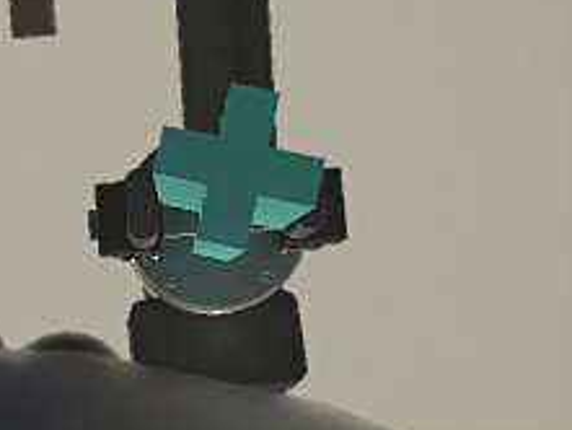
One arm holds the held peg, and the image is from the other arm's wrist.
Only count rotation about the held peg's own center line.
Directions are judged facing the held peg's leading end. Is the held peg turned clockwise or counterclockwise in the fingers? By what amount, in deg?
clockwise, 17°

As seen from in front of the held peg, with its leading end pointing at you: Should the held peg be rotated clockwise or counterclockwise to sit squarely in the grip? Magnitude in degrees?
counterclockwise, 17°
